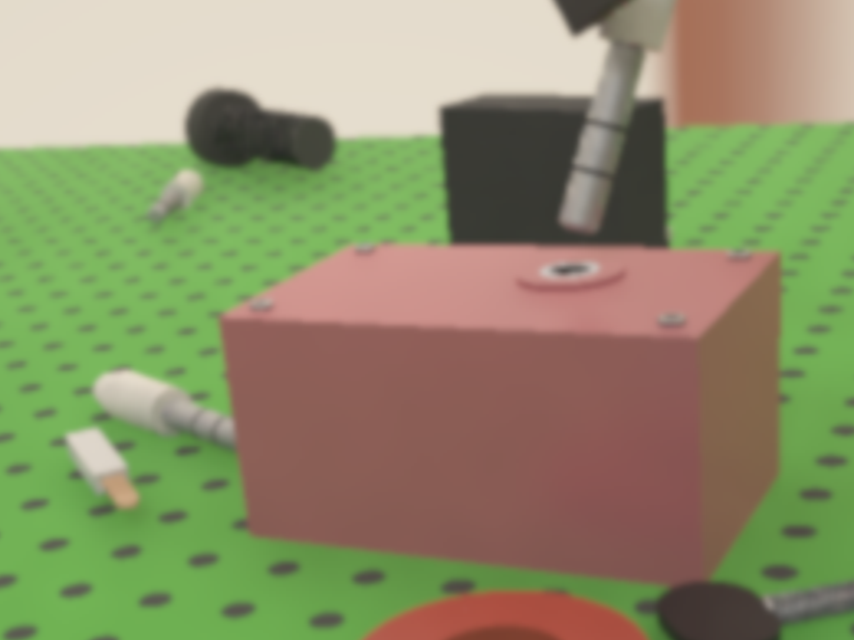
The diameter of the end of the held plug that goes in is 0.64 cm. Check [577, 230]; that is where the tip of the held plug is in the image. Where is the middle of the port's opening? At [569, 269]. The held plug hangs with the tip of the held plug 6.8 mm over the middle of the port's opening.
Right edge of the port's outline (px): [590, 268]
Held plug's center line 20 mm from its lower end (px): [611, 107]
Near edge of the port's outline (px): [570, 275]
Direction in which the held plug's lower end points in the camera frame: [-0.24, 0.94, 0.23]
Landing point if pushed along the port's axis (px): [579, 270]
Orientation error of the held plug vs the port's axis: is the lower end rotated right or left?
Left
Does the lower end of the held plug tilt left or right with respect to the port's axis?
Left
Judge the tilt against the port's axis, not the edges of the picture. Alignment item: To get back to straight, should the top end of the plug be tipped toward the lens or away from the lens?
The top end should be tipped 12° toward the lens.
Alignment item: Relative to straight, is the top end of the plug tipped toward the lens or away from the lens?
The top end is tipped 12° away from the lens.
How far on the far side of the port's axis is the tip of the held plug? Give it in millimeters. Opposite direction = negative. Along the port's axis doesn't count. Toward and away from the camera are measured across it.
-1
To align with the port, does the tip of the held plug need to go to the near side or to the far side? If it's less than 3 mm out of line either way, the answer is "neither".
neither
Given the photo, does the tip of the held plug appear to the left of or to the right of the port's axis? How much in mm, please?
2 mm right
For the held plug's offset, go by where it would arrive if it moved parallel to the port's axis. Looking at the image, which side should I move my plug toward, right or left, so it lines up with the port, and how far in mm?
Left, 2 mm
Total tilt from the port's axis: 22°
